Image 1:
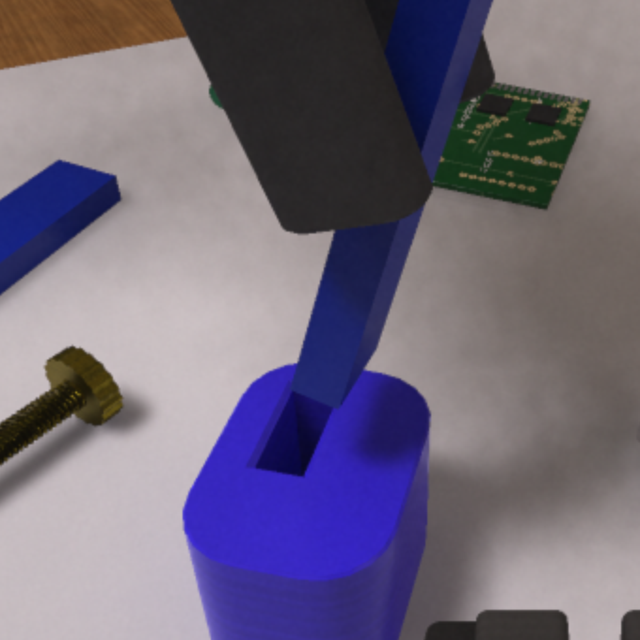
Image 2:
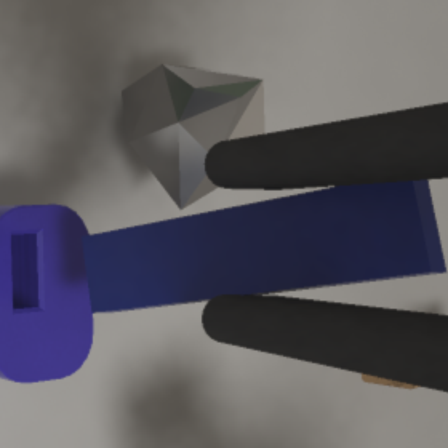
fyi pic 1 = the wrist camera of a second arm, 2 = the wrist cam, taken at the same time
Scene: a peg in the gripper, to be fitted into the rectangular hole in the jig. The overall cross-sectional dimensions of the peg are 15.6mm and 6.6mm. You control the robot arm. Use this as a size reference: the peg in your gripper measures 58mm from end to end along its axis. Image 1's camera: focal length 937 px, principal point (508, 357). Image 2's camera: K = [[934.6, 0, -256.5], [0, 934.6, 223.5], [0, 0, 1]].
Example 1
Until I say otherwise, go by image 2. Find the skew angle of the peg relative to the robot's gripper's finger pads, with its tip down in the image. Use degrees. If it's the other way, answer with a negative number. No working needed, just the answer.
11

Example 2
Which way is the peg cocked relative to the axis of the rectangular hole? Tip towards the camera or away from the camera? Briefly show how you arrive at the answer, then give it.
If it were straight, the peg would be seen about 44° from end-on
It's seen about 57° from end-on
Its tail end leans 57 - 44 = 13° away from the camera, so its tip points towards the camera
Answer: towards

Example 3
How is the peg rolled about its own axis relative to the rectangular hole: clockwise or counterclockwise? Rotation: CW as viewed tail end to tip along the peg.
clockwise

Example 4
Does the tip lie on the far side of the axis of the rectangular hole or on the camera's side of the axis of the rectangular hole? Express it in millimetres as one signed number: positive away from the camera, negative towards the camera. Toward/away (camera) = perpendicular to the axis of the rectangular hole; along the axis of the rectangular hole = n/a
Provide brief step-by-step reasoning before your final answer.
Image 2: tip at (96, 274), rectangular hole at (27, 271)
Image 1: tip at (335, 368), rectangular hole at (297, 426)
Let g be the gap along the axis, d the offset away from image 2's camera, and s the offset downward in image 2
s ≈ -0.3 mm
In image 2 it looks 13.3 mm out along the axis: 0.65 g + 0.76 d = 13.3
In image 1 it looks 7.1 mm out along the axis: 0.69 g - 0.36 d - 0.63 s = 7.1
Solving: g = 13.2 mm, d = 6.2 mm
Answer: 6.2

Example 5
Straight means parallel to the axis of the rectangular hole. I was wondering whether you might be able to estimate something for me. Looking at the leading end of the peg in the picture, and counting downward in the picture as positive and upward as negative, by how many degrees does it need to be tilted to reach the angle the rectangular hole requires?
-12°

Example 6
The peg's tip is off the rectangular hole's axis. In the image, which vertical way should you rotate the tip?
Up
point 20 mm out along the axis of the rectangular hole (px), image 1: (286, 319)
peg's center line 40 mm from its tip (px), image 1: (422, 86)
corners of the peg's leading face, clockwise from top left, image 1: (332, 330), (376, 349), (338, 409), (289, 389)
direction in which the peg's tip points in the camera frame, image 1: [-0.34, 0.78, 0.53]
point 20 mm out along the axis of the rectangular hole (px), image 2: (96, 276)
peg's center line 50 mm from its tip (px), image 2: (369, 231)
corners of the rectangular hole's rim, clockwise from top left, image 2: (13, 234), (39, 233), (41, 307), (15, 309)
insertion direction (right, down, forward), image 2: [-0.39, 0.00, 0.92]
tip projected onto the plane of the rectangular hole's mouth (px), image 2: (50, 271)
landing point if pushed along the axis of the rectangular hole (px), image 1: (339, 436)

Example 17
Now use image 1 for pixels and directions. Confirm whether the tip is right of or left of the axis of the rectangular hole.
right
